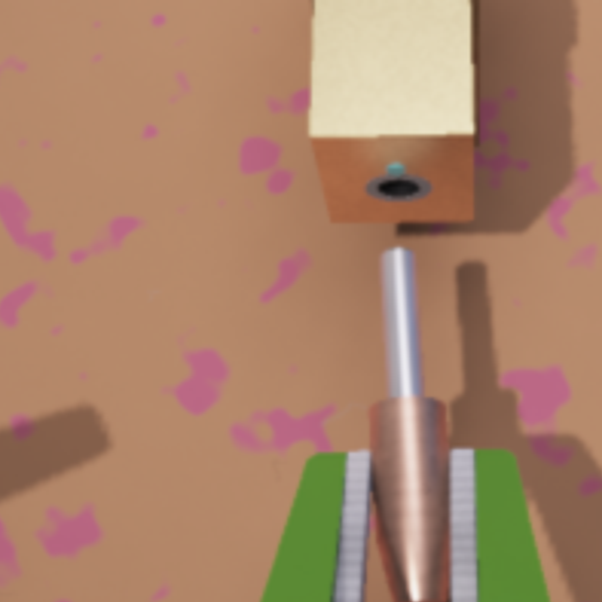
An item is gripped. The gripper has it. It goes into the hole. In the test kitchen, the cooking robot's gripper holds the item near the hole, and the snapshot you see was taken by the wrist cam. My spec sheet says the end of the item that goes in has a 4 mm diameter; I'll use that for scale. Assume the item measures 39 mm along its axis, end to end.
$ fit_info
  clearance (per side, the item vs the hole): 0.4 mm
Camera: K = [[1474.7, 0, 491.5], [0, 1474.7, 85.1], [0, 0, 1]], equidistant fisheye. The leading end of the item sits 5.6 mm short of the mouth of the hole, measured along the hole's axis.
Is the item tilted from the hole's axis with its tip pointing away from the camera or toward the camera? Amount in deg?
away, 2.0°
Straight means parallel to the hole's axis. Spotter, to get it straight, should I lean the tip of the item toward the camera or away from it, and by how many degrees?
Toward the camera, 2.0°
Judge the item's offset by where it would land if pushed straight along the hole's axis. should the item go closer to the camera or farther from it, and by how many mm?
closer to the camera, 5 mm
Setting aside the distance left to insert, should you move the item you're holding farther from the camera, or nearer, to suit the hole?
Nearer
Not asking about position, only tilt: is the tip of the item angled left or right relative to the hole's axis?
left
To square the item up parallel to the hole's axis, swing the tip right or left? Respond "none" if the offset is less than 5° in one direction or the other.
none
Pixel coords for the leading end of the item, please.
[397, 252]
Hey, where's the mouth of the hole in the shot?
[398, 188]
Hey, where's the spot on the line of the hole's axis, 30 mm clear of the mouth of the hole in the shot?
[400, 458]
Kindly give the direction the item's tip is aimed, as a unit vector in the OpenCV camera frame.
[-0.08, -0.86, 0.50]
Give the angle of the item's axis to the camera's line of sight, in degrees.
66.3°
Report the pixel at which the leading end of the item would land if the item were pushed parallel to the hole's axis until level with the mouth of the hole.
[397, 205]
